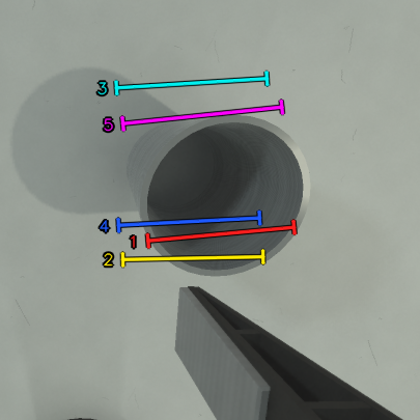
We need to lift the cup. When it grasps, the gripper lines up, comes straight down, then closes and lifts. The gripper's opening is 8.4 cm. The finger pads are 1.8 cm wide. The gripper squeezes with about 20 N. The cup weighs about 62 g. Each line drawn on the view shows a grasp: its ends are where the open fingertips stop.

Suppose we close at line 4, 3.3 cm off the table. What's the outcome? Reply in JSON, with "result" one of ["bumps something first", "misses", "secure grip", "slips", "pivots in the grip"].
{"result": "secure grip"}
